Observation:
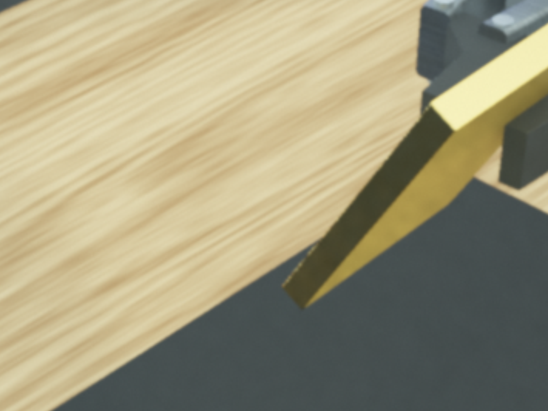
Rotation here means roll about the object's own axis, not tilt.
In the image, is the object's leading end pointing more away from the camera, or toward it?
Toward

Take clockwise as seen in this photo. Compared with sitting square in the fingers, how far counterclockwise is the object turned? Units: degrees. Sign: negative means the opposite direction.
-29

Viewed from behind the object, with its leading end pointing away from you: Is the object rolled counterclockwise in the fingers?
Yes

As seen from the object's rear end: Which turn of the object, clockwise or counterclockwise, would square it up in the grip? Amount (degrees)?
29 deg clockwise

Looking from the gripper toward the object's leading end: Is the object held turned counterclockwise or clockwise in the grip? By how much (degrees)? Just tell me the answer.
29 deg counterclockwise
